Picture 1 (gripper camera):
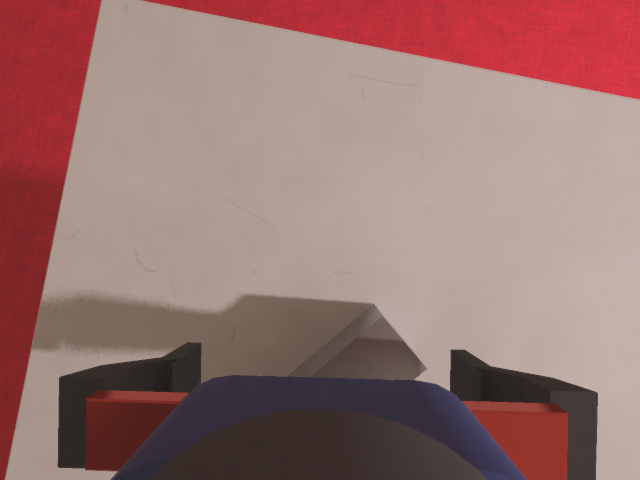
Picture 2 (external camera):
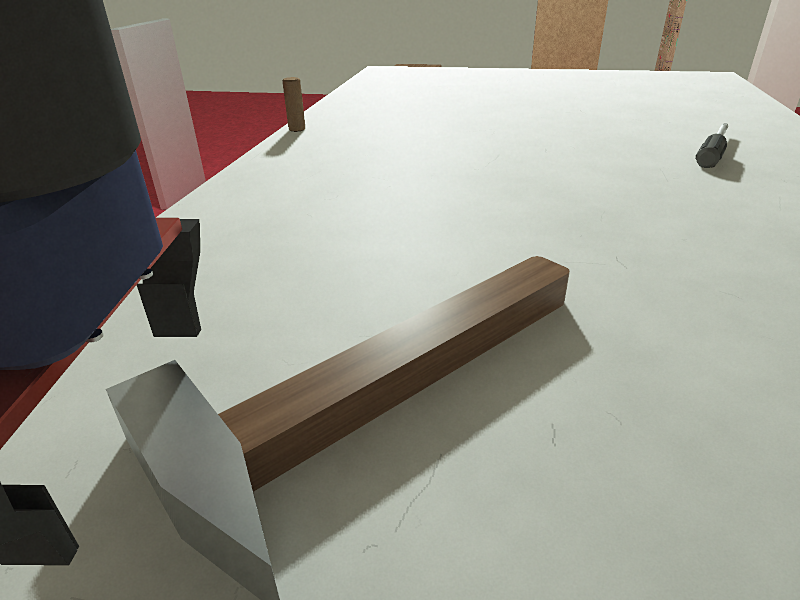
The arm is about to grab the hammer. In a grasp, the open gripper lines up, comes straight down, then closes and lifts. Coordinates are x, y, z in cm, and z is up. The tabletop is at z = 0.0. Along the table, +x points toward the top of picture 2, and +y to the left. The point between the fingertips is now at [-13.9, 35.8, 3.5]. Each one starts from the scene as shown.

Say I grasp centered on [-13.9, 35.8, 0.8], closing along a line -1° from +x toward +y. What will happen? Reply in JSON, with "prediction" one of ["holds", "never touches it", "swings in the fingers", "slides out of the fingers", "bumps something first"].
{"prediction": "swings in the fingers"}

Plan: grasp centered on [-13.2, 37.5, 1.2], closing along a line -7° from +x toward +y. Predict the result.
It slips out as the fingers close.
